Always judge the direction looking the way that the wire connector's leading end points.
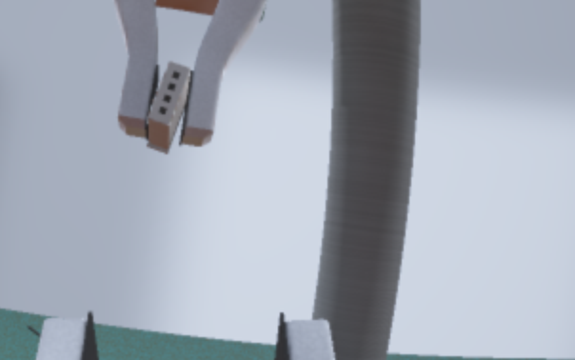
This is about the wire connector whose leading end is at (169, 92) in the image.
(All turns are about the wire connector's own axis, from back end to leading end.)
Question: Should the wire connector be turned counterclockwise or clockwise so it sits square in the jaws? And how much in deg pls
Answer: clockwise, 11°
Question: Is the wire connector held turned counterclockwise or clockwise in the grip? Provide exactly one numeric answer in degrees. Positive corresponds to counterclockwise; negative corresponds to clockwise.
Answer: 11
